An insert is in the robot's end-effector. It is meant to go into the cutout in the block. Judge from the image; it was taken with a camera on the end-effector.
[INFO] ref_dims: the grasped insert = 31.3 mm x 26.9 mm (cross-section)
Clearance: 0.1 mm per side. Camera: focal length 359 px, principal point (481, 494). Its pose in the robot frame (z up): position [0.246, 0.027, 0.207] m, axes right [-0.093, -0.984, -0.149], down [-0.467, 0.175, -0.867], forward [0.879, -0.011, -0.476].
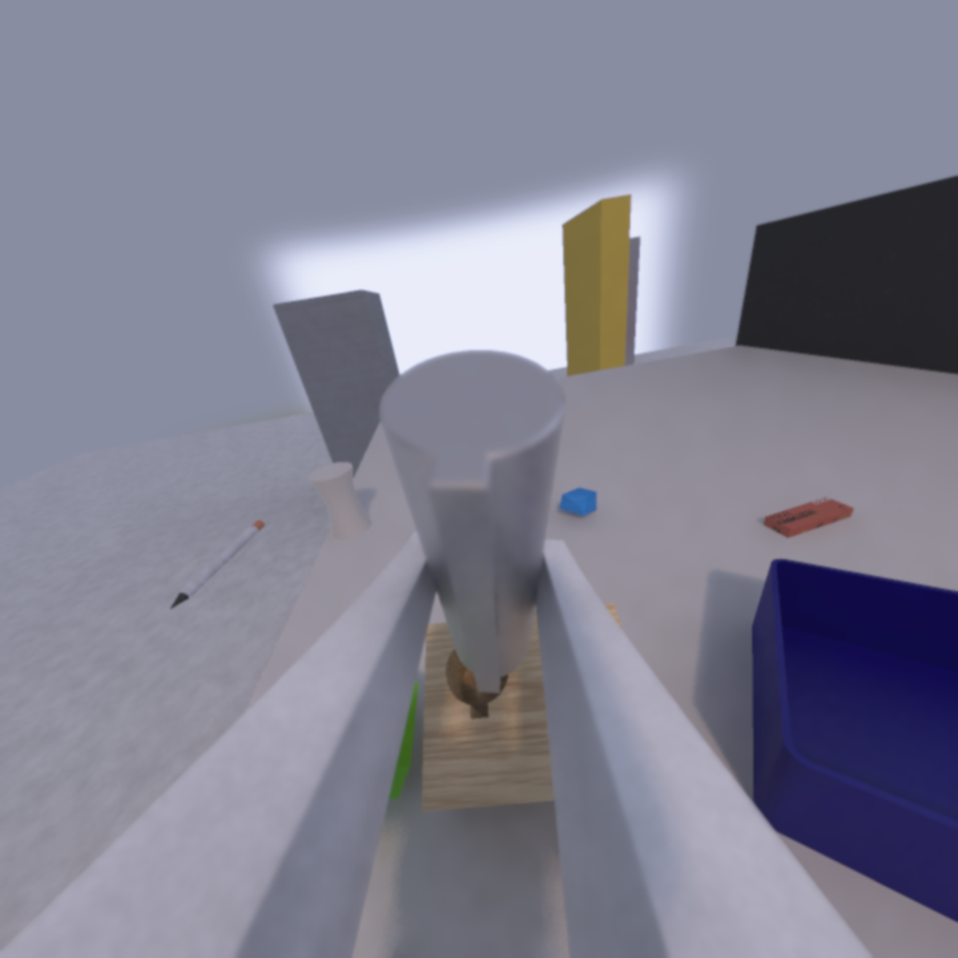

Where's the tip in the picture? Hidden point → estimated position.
(491, 637)
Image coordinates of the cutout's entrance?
(476, 669)
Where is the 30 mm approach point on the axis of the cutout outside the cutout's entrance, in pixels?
(465, 651)
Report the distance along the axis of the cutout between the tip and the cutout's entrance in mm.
Can't tell exactly from nearly end-on: roughly 20 to 38 mm. A side view would help.
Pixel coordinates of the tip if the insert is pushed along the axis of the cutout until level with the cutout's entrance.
(500, 659)
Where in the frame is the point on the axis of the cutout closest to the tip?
(464, 649)
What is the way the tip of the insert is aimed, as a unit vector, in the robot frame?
[0.36, 0.06, -0.93]
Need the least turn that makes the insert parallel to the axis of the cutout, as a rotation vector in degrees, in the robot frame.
[-5, -2, -2]
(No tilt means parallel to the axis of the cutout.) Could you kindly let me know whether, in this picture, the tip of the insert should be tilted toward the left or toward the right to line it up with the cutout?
The tip should be tilted toward the right.
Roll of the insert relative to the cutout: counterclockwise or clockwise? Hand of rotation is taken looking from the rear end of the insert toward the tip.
clockwise
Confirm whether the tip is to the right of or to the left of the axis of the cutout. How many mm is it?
right, 10.0 mm
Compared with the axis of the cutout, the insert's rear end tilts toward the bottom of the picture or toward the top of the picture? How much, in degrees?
up, 3.2°
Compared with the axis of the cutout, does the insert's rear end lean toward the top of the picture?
yes
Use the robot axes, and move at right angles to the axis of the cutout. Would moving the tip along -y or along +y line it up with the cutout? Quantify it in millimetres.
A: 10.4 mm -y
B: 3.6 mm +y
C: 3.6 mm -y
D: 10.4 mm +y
D
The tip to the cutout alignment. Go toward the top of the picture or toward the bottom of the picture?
down
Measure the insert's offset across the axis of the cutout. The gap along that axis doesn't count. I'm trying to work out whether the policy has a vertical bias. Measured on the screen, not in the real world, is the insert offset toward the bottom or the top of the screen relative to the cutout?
Top
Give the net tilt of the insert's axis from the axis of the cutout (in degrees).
5.7°
